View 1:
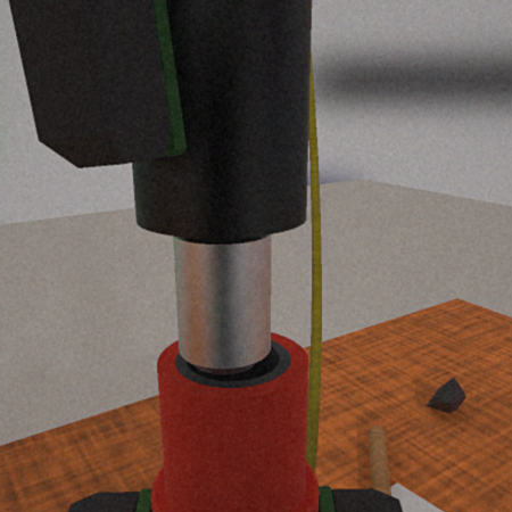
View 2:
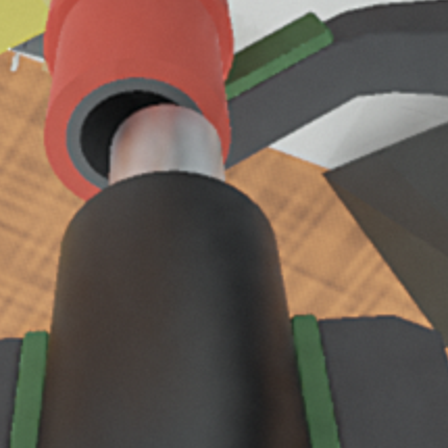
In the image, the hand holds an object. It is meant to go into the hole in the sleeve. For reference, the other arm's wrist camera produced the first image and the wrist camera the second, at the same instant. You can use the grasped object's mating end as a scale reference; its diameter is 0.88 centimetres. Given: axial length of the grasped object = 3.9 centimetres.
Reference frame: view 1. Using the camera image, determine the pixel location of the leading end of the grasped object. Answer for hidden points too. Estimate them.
(225, 359)
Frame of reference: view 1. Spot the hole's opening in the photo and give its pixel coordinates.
(233, 358)
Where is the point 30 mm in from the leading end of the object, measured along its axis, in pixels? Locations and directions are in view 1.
(217, 21)
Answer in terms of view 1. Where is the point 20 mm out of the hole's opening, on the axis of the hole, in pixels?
(229, 159)
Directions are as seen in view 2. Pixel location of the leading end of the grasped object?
(166, 142)
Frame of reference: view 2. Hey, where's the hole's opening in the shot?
(137, 139)
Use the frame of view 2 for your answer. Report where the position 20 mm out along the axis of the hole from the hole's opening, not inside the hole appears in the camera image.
(133, 318)
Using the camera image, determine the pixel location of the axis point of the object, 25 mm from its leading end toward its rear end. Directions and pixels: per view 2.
(172, 389)
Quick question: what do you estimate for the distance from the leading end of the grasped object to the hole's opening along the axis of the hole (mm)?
1.1 mm
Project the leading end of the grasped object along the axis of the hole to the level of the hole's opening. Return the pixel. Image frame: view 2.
(166, 134)
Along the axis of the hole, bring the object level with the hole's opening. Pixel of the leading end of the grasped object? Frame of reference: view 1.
(225, 369)
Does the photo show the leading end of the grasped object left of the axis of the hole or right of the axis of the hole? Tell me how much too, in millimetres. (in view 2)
right, 2.4 mm
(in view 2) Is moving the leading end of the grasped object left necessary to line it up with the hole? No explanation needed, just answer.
yes
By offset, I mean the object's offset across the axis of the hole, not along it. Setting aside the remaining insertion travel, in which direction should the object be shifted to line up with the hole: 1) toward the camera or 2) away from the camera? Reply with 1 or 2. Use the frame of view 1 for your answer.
2
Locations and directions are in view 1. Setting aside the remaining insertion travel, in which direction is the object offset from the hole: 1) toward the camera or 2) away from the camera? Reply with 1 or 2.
1
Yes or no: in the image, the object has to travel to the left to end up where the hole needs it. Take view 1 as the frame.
No
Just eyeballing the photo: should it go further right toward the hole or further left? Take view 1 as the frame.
It should go further right.
